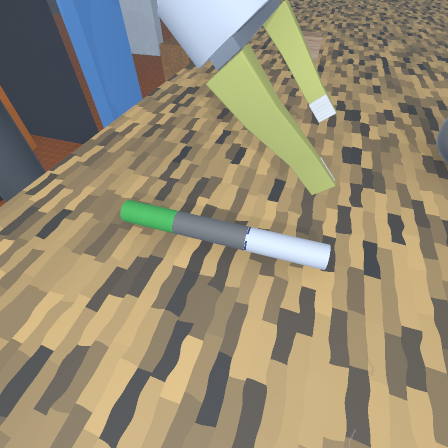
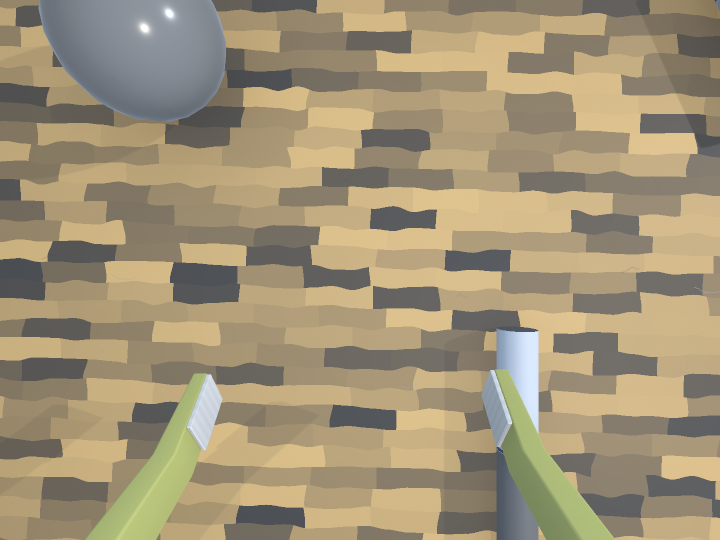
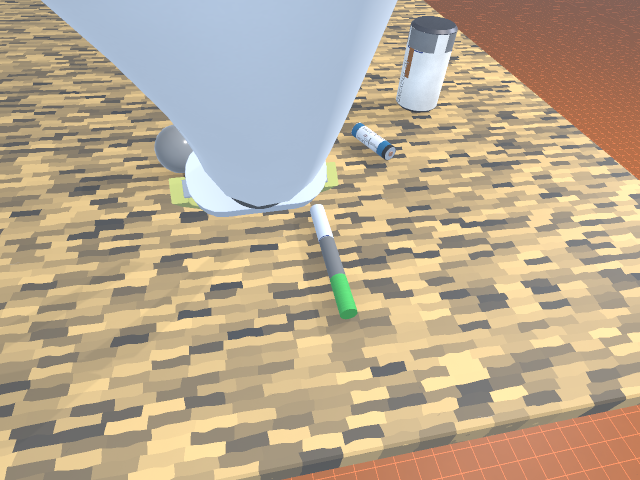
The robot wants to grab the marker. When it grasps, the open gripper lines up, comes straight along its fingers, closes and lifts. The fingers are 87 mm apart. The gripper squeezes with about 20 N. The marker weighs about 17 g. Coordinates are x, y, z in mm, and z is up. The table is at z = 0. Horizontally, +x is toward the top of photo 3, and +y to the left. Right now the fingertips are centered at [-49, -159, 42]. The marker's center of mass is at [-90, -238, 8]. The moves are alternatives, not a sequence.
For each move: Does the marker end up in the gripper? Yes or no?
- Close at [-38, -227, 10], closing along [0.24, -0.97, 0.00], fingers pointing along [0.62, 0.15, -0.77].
Yes
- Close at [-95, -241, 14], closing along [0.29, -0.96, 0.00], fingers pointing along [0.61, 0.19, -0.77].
Yes
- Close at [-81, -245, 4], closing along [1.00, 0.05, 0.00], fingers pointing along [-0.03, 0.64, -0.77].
No
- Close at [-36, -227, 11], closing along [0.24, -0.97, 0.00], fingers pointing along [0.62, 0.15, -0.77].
Yes
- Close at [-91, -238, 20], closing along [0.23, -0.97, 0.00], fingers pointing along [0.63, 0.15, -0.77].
No
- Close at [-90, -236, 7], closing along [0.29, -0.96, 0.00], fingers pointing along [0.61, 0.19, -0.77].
Yes
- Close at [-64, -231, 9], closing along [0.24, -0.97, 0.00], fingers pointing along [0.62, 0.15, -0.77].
Yes
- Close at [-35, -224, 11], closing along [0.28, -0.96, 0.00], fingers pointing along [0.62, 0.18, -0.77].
Yes
